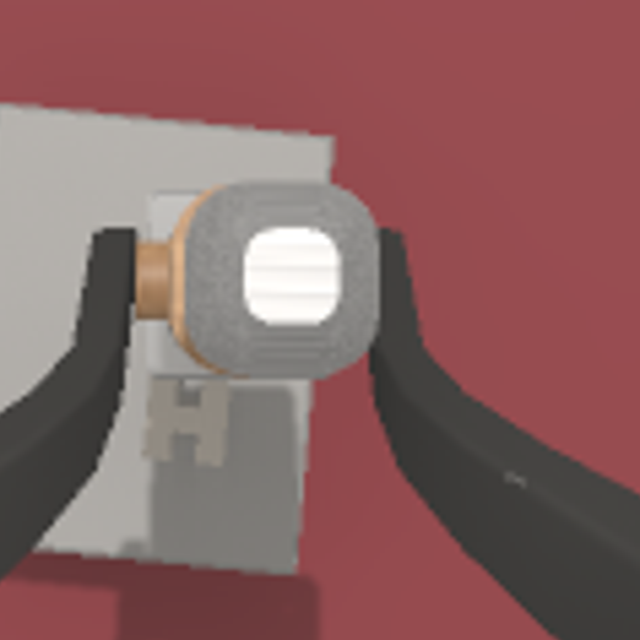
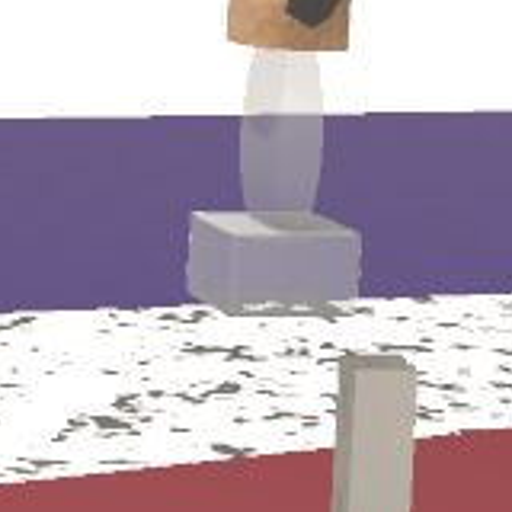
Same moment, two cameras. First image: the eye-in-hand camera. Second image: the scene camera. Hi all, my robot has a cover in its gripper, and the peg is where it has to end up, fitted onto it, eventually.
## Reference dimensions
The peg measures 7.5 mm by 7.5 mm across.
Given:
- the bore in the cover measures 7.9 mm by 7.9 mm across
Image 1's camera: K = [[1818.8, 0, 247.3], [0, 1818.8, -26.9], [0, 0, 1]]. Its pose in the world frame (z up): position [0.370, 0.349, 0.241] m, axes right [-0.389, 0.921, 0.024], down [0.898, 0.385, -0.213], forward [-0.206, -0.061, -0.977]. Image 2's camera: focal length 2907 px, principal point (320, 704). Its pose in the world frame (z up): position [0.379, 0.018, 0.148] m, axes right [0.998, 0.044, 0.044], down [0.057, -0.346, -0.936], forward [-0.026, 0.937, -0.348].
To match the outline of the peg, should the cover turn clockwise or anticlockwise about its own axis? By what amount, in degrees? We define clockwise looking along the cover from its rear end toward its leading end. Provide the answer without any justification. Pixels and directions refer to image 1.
clockwise, 6°

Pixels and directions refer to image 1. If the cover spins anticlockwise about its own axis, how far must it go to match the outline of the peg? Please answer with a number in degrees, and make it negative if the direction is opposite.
-6

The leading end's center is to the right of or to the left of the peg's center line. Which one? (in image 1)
right

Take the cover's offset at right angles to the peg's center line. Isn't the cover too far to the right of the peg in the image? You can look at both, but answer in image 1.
Yes

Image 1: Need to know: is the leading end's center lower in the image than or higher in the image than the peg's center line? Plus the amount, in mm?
higher, 12 mm

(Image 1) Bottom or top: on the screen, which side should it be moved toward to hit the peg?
bottom

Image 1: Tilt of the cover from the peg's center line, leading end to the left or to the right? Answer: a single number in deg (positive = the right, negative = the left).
-2

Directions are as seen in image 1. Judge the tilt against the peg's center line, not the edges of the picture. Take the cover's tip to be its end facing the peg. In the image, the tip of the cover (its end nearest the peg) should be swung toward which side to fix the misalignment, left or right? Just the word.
right

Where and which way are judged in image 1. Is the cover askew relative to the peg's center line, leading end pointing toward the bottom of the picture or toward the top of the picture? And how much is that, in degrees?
up, 2°

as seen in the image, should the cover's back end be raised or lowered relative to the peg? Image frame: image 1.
it should be raised.
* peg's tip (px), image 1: (186, 420)
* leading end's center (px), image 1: (235, 285)
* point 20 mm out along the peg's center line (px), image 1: (184, 426)
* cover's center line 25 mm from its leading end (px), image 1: (251, 282)
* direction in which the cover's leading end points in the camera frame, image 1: [-0.06, 0.18, 0.98]
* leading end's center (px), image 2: (270, 304)
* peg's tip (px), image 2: (378, 361)
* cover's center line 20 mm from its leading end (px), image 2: (281, 129)
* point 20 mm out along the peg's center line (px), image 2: (387, 190)
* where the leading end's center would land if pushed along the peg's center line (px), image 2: (268, 357)
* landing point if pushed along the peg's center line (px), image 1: (234, 288)

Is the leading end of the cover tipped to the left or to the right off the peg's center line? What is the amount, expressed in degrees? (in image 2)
left, 1°

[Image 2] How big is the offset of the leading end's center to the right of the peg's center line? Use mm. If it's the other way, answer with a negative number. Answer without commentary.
-13

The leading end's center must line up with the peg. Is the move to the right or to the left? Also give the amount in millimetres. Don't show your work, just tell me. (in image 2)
right, 13 mm
